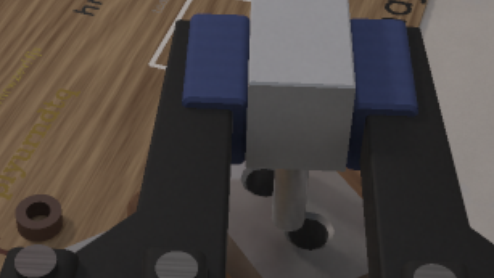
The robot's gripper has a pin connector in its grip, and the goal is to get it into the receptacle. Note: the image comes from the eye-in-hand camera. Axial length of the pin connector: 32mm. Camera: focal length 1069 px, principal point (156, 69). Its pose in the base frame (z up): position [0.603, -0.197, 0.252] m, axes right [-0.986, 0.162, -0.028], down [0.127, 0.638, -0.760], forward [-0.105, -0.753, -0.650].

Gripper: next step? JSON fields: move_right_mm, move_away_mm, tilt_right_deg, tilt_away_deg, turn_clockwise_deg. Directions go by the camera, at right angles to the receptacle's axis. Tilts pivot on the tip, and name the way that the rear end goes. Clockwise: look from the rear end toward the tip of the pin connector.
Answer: {"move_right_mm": -0.1, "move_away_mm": -0.4, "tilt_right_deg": 0, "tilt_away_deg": 0, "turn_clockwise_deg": -33}
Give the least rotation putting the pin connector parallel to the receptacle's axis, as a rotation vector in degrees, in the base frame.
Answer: [0, 0, 0]
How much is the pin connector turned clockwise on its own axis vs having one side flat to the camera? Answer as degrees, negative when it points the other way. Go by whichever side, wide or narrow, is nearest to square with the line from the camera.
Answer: -3
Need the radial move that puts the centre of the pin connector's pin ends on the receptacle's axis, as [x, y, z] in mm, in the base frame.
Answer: [0.2, 0.4, 0.0]
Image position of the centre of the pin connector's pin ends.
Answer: (287, 188)
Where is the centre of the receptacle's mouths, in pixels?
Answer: (286, 204)
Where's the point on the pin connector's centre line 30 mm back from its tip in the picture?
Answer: (299, 32)
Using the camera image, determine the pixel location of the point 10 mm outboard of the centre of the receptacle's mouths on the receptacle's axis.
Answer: (289, 157)
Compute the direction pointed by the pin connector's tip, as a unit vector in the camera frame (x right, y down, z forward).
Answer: [0.03, 0.76, 0.65]
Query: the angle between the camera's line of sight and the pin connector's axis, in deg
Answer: 43 degrees
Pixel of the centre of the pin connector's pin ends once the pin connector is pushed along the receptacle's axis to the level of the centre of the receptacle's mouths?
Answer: (286, 202)
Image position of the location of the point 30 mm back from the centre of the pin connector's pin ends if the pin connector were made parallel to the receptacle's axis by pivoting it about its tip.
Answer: (299, 32)
